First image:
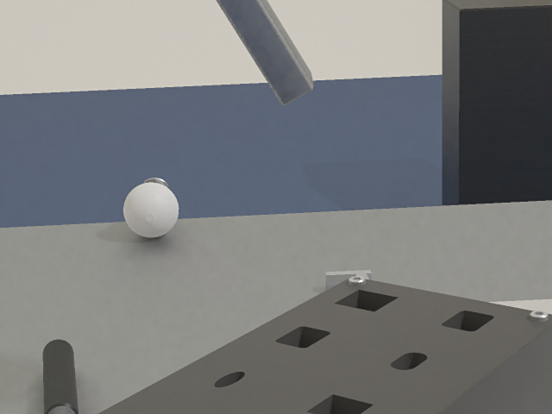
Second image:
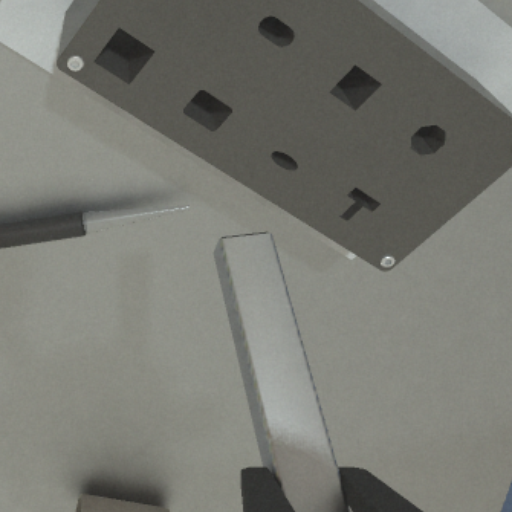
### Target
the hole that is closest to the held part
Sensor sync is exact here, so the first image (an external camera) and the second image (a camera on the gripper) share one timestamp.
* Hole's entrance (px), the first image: [303, 337]
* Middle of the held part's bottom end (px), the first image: [297, 90]
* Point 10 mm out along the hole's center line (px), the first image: [302, 305]
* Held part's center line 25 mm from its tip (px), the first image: [251, 15]
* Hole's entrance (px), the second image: [207, 111]
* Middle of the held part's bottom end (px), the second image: [241, 241]
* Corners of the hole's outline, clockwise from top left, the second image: [201, 88], [234, 110], [214, 133], [181, 111]
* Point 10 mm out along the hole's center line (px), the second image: [211, 124]
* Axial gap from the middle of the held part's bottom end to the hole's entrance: 73.5 mm
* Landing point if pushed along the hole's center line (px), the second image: [207, 109]
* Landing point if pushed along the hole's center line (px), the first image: [305, 336]

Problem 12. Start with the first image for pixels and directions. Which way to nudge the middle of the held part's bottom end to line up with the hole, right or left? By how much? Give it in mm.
Left, 0.8 mm

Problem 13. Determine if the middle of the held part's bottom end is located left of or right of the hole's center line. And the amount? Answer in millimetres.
Right, 0.8 mm

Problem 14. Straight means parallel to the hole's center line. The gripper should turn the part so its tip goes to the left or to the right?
So the tip goes to the left.

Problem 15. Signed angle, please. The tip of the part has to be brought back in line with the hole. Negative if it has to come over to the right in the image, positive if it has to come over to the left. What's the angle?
28.5°

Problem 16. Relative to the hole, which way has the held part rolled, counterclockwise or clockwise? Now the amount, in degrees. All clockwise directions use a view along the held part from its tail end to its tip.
Counterclockwise, 34.6 degrees

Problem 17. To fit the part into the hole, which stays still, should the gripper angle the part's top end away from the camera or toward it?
Angle the top end 9.5 degrees away from the camera.

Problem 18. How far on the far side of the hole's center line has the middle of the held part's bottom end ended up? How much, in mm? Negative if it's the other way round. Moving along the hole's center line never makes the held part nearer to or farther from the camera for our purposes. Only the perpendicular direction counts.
0.0

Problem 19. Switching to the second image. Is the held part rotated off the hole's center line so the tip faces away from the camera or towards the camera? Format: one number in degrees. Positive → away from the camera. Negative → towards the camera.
-29.9

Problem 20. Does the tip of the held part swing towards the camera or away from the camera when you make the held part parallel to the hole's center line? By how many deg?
Away, 29.9 degrees
